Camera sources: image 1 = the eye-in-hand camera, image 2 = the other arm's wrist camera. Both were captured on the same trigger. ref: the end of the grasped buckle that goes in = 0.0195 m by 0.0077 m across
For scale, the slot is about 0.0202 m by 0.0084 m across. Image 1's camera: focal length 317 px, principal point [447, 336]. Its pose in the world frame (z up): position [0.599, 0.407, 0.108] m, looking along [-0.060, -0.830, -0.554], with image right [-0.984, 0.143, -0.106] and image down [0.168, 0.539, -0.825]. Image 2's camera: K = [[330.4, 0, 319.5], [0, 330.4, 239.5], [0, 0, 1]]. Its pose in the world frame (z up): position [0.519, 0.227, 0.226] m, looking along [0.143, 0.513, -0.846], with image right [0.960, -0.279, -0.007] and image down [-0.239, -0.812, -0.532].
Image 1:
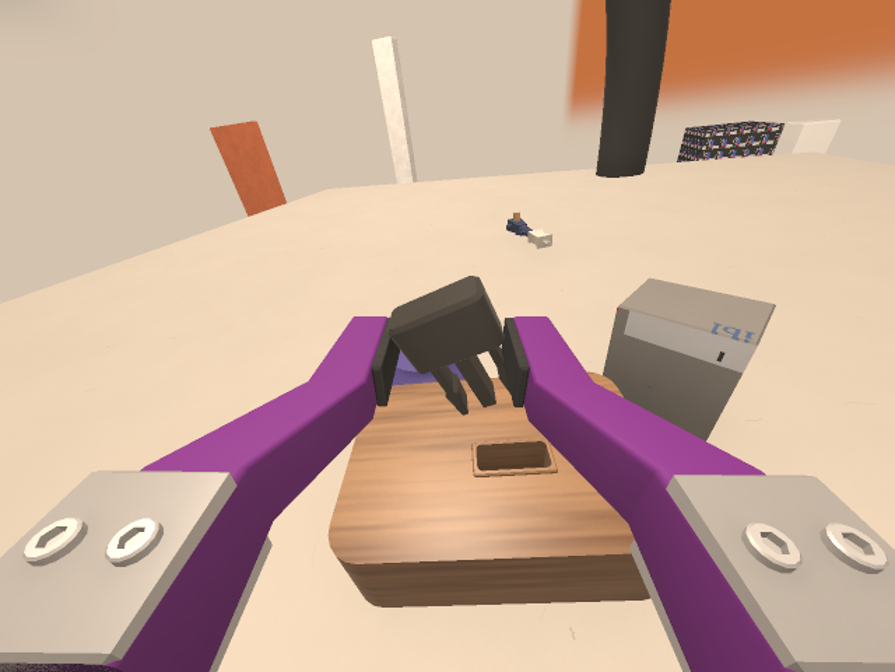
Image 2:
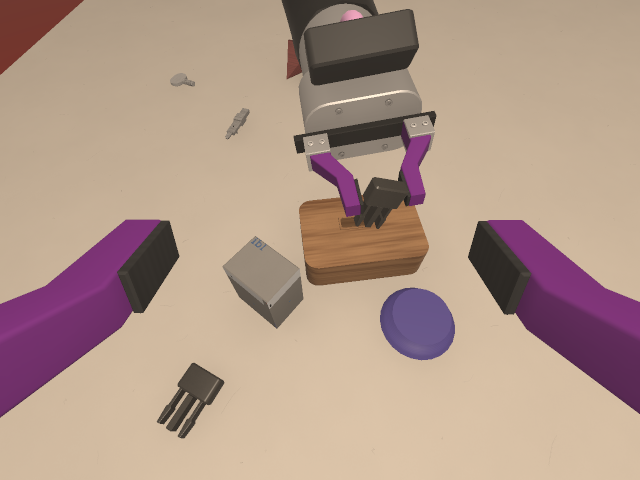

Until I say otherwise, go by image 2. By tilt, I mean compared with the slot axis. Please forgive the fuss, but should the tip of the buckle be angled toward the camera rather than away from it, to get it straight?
No

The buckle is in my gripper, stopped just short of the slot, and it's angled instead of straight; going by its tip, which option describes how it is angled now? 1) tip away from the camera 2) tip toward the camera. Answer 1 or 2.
2

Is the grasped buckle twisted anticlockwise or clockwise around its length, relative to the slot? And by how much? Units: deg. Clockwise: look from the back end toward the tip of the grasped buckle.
0°

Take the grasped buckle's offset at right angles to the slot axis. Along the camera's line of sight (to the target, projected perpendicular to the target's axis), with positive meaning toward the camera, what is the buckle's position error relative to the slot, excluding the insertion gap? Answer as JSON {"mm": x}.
{"mm": 9}

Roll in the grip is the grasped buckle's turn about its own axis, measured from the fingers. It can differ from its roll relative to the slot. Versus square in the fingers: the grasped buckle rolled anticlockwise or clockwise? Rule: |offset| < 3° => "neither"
neither

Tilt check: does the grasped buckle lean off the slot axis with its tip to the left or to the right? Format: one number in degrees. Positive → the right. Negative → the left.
-17

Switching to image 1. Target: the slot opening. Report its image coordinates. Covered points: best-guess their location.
[512, 455]

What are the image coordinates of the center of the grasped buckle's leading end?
[489, 396]

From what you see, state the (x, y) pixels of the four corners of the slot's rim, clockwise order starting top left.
[475, 445], [545, 440], [552, 466], [477, 471]

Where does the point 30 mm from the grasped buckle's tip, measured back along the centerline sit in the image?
[443, 321]

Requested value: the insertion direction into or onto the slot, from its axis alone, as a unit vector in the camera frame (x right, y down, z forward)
[0.11, 0.83, 0.55]

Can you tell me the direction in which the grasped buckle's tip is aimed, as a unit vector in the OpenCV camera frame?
[0.43, 0.69, 0.58]

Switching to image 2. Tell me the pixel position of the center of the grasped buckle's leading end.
[366, 223]

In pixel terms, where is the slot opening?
[354, 221]

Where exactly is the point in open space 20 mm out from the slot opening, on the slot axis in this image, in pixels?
[356, 204]

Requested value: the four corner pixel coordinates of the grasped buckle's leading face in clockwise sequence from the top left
[353, 218], [376, 220], [379, 229], [355, 226]

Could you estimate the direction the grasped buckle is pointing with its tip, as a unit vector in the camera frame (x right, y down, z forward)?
[-0.31, 0.62, 0.72]

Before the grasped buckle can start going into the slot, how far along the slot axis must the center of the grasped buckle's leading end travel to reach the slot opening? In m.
0.012 m

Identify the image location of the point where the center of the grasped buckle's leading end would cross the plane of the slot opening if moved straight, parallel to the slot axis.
[364, 233]

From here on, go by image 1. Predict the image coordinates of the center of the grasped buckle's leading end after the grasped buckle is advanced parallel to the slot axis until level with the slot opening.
[490, 425]
